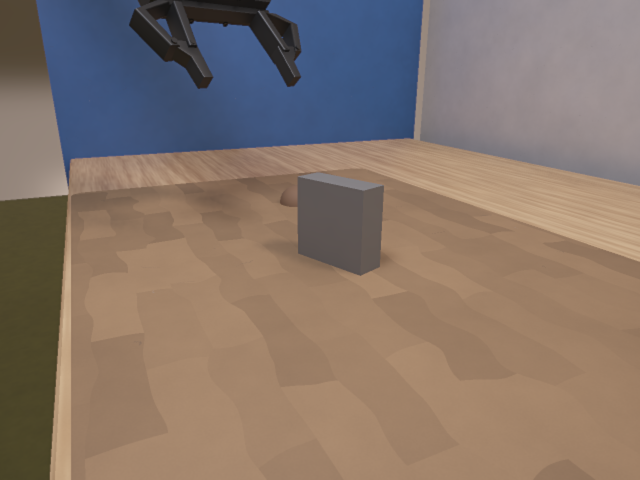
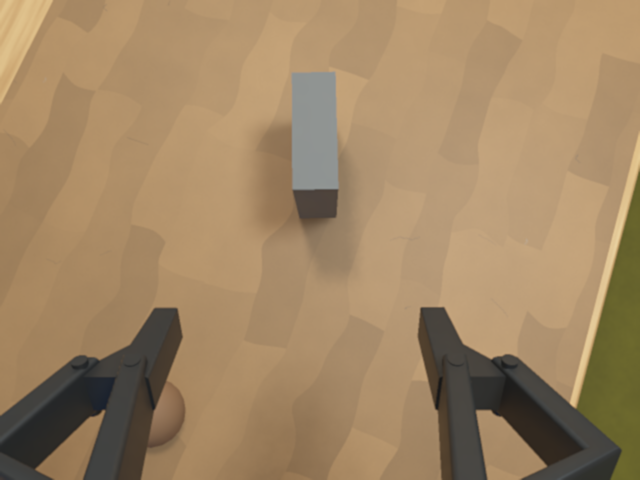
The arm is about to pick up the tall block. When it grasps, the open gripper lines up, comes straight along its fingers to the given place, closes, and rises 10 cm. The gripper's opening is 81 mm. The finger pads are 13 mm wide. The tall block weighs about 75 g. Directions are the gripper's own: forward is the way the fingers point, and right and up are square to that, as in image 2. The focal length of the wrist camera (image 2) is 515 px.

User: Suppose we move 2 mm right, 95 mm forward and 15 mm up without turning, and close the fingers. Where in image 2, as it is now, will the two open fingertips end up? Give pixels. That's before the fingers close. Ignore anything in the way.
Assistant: (228, 177) and (395, 176)

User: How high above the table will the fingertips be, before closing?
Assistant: 61 mm

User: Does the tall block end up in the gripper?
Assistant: Yes.

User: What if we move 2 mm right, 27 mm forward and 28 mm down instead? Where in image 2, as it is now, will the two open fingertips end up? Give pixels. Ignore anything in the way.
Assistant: (211, 337) and (408, 337)

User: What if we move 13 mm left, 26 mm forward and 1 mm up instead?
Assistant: (164, 278) and (375, 277)
